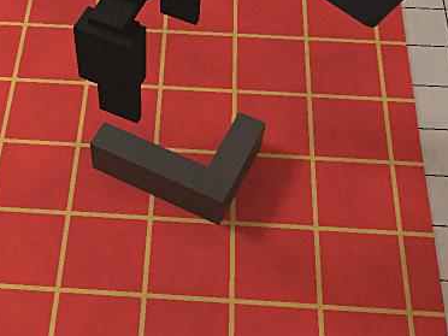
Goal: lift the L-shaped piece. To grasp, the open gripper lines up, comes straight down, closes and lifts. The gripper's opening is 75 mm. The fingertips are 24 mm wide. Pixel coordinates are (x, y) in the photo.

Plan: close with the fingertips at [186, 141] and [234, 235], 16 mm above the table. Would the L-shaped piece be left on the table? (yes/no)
no
